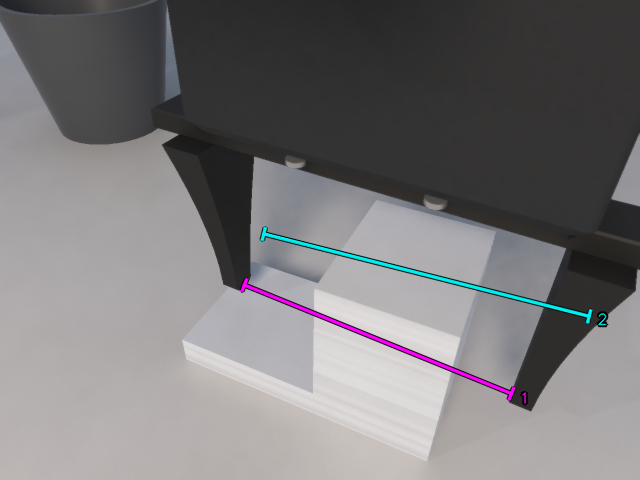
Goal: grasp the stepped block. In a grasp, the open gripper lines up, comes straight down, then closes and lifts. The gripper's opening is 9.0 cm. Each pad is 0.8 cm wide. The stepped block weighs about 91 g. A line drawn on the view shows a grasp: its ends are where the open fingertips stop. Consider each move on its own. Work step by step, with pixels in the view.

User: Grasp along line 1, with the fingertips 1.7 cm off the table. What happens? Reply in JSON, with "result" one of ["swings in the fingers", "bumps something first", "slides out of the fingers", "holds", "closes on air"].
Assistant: Open fingertips: [244, 285] and [511, 393]
Way in: clear.
The fingers overlap it by 3.5 cm from their tips.
Width at the pads: 3.5 cm
Once gripped, the pads press on it head-on.
Weight: about 91 g
Center of mass: [373, 326], 0.9 cm horizontally from the middle of where it's gripped
The pads can hold that.
Answer: {"result": "holds"}

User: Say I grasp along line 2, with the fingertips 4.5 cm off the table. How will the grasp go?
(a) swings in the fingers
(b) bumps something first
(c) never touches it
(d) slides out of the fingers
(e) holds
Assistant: Open fingertips: [263, 233] and [589, 316]
Way in: clear.
The fingers overlap it by 0.7 cm from their tips.
Width at the pads: 3.6 cm
Once gripped, the pads press on it head-on.
Weight: about 91 g
Center of mass: [373, 326], 1.0 cm horizontally from the middle of where it's gripped
The pads can hold that.
Answer: e
